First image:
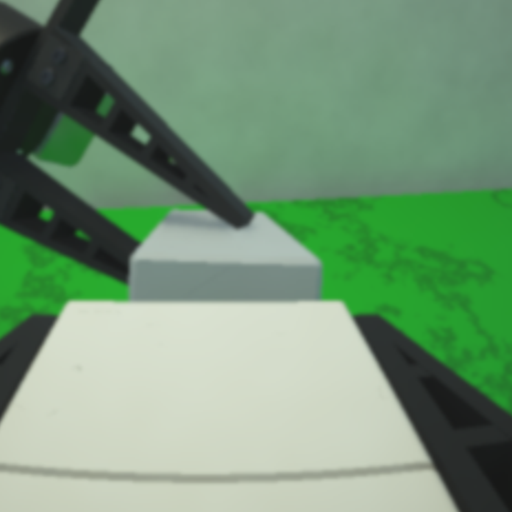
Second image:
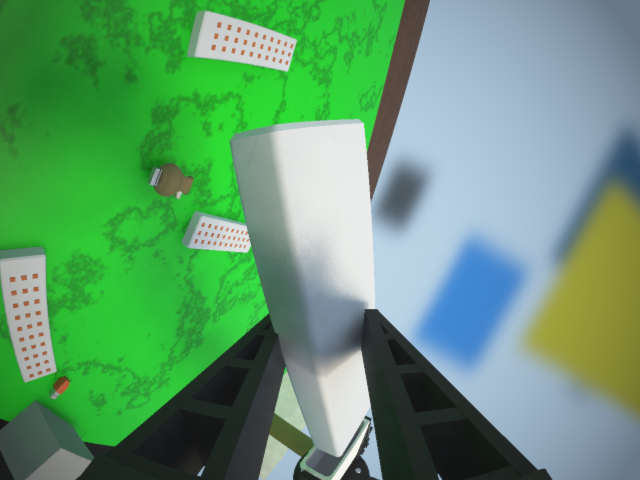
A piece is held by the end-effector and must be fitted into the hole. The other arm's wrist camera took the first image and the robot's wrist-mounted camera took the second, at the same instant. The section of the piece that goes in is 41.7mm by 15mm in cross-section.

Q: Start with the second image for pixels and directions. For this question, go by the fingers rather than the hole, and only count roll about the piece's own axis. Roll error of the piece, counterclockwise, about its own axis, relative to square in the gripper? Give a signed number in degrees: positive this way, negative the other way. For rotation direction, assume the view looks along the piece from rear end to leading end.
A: -29
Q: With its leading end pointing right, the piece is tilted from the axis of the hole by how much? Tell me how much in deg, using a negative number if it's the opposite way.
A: +9
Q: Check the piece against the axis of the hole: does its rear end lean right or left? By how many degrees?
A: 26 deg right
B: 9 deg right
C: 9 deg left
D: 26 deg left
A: C
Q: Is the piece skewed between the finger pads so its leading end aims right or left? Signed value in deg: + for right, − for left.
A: +8
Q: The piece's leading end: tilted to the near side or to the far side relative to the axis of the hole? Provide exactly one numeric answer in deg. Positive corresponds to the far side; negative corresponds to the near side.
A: -4
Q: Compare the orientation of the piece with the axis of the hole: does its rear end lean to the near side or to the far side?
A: far side
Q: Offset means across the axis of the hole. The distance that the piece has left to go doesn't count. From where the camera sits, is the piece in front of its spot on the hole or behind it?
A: behind
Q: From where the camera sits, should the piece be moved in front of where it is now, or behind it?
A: in front
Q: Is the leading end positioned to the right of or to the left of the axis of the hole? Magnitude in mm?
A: right, 3.2 mm
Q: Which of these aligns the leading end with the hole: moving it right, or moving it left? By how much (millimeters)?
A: left, 3.2 mm
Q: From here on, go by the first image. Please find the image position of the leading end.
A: (226, 291)
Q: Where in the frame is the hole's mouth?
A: (205, 356)
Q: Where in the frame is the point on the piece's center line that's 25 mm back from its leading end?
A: (223, 271)
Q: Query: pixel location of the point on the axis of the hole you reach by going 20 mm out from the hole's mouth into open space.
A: (205, 311)
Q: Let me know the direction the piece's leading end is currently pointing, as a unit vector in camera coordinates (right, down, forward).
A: [0.00, 0.03, -1.00]
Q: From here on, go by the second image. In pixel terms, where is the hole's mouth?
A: (336, 442)
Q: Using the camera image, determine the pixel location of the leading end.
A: (346, 421)
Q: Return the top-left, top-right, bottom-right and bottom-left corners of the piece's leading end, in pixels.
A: (352, 390), (373, 397), (338, 456), (316, 446)
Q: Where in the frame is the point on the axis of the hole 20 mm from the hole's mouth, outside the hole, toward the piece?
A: (338, 431)
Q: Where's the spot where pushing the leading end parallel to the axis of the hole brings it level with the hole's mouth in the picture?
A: (342, 438)
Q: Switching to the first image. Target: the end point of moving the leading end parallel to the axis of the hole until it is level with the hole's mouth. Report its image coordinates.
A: (231, 348)
